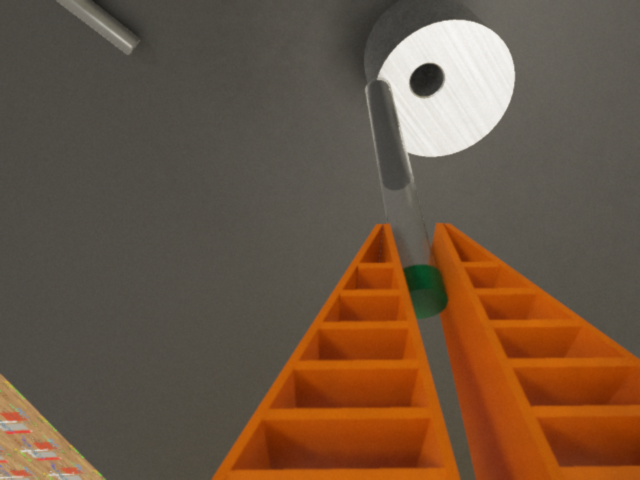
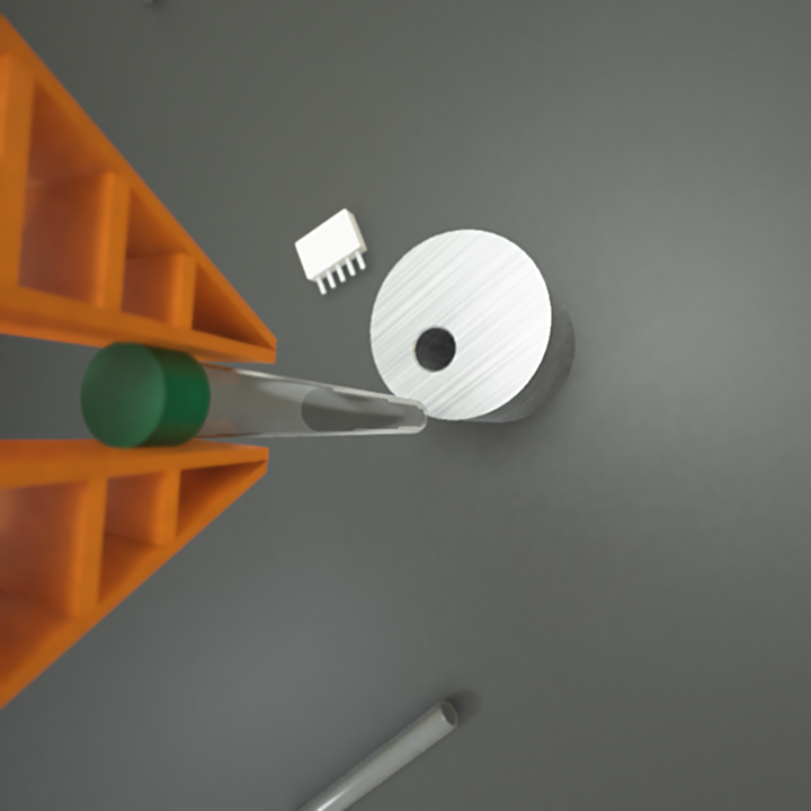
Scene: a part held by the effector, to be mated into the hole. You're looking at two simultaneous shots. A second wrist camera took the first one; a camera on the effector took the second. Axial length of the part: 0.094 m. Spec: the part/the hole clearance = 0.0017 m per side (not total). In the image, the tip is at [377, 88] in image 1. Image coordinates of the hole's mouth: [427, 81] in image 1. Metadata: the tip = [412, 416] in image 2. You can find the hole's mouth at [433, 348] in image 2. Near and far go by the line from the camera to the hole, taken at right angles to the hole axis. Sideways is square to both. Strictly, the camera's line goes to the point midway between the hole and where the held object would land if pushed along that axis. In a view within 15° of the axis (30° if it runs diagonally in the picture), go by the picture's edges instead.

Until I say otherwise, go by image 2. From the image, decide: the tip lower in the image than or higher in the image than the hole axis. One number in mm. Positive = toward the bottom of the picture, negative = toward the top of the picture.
19.4
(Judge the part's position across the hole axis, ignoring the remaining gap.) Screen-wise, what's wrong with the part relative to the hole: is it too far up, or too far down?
It's too far down on the screen.
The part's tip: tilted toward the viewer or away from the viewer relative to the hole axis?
Away
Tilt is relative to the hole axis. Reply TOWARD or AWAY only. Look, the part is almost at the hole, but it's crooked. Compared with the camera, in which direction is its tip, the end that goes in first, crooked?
AWAY
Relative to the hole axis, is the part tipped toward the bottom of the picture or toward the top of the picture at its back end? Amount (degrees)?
Up, 1°
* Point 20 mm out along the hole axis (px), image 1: [438, 102]
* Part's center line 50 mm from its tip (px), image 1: [395, 175]
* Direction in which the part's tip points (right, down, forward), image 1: [-0.01, -0.73, 0.69]
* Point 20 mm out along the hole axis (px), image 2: [403, 337]
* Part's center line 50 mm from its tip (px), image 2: [326, 409]
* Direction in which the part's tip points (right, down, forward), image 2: [0.32, 0.04, 0.94]
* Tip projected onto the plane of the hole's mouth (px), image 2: [425, 417]
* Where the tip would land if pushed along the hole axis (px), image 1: [375, 78]
